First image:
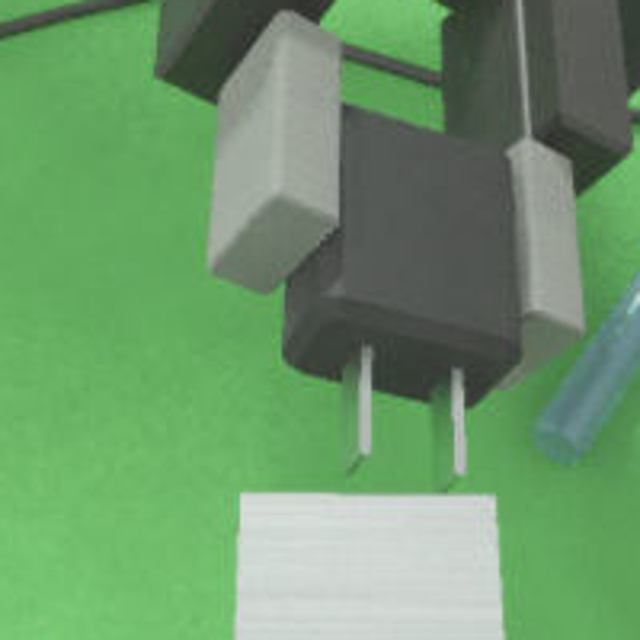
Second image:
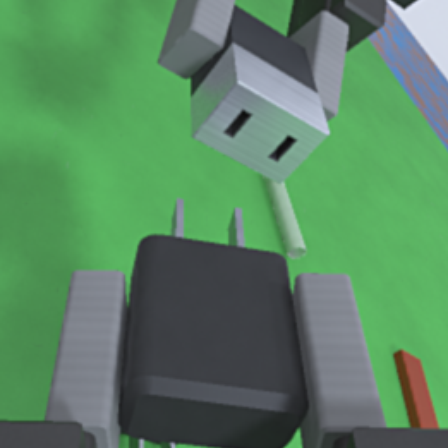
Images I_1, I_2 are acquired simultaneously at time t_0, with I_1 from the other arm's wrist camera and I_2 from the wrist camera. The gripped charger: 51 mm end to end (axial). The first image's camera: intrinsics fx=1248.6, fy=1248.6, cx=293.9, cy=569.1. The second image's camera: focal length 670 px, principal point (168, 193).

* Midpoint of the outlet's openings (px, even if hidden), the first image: (364, 532)
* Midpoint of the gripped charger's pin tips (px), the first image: (402, 475)
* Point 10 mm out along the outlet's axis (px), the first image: (363, 452)
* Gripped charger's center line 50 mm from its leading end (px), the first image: (400, 166)
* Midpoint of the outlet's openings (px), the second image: (260, 136)
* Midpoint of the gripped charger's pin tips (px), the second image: (206, 213)
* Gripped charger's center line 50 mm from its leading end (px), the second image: (211, 418)
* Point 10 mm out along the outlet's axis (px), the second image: (264, 163)
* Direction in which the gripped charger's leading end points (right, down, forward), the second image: [0.03, -0.64, 0.77]
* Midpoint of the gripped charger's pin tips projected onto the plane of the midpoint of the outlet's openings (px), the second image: (204, 169)
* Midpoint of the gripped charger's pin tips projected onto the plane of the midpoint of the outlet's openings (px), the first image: (405, 589)
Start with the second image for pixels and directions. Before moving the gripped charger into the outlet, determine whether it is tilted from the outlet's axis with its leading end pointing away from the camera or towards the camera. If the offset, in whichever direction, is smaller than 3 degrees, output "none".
none
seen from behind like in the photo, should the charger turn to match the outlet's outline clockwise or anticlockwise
clockwise
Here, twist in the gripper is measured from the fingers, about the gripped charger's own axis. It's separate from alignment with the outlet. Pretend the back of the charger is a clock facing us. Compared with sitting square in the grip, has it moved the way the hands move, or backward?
It has moved the way the hands move, 11°.
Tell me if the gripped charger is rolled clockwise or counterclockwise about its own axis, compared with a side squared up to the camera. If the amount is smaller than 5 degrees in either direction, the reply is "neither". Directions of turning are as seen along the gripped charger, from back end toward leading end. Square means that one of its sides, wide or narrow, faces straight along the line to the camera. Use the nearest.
Clockwise
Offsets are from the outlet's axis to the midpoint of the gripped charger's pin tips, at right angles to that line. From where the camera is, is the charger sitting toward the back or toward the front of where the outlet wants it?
back
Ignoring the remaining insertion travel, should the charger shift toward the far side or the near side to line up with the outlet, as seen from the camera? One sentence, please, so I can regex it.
It should shift toward the near side.
